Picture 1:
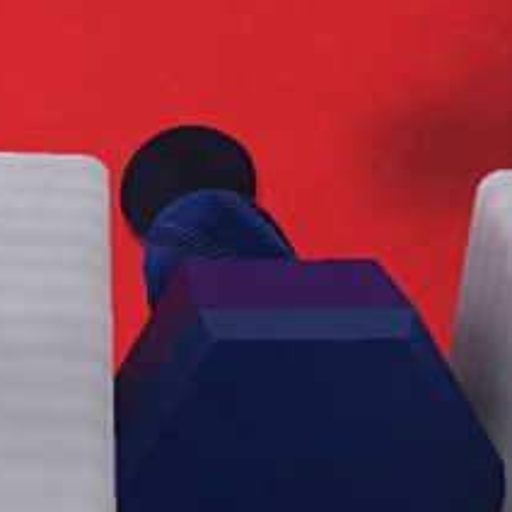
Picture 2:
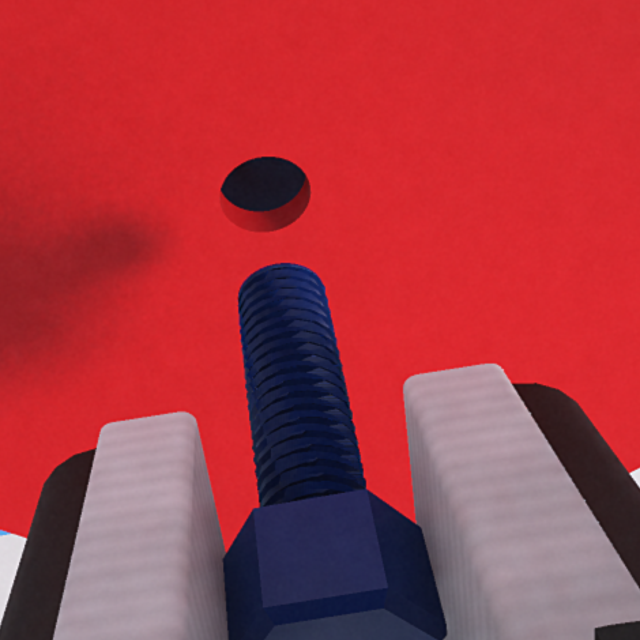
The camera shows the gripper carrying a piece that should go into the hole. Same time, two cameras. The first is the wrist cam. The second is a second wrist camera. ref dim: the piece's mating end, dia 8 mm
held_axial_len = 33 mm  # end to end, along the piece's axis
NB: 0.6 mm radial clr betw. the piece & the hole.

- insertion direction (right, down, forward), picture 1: [-0.03, -0.13, 0.99]
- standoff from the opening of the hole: 15.4 mm

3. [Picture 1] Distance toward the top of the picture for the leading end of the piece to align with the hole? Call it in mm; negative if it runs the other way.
0.4

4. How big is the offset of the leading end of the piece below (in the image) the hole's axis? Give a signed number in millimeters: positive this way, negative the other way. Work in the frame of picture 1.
0.4
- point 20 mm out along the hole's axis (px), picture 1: (221, 272)
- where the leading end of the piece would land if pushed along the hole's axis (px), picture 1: (192, 201)
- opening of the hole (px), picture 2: (265, 195)
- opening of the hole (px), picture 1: (191, 196)
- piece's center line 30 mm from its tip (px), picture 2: (330, 606)

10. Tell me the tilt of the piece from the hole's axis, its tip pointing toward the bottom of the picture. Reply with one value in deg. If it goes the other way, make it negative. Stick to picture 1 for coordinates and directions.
0
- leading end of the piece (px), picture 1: (213, 258)
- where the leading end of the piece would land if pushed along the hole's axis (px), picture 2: (264, 193)
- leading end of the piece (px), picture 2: (280, 294)
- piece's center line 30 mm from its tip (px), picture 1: (292, 461)
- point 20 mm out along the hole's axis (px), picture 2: (287, 334)
